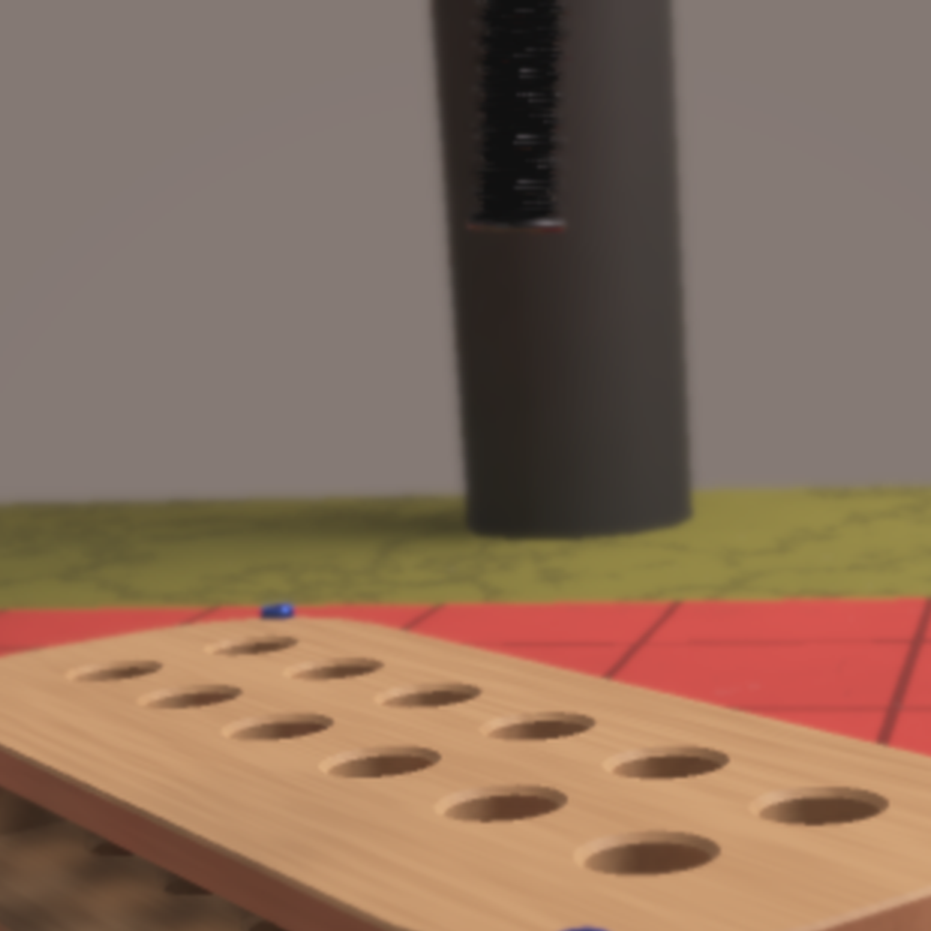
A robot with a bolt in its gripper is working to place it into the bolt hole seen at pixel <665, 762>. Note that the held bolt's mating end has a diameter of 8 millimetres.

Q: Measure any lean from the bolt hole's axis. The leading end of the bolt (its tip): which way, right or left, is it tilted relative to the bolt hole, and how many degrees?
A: Left, 5°
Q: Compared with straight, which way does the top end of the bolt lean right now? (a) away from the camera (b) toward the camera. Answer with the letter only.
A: b
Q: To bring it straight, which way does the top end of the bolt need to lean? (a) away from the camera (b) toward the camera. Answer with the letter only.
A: a
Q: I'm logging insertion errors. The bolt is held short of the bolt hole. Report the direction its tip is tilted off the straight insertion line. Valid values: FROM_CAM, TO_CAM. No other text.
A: FROM_CAM
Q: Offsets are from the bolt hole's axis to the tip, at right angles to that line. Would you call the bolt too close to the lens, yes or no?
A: No
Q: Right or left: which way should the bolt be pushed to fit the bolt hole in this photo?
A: It should be pushed to the right.
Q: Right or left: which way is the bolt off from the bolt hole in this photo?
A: It's off to the left.
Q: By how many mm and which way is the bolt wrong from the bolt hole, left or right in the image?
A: 9 mm left
